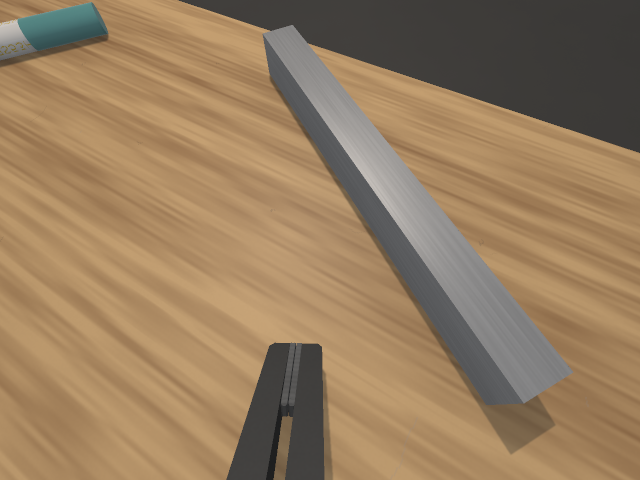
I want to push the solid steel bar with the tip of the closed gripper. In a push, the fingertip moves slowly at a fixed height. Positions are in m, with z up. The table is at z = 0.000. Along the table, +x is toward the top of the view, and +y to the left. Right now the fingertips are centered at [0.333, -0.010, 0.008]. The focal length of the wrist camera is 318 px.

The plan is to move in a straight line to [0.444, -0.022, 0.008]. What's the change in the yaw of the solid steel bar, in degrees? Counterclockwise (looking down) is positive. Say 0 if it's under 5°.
-11
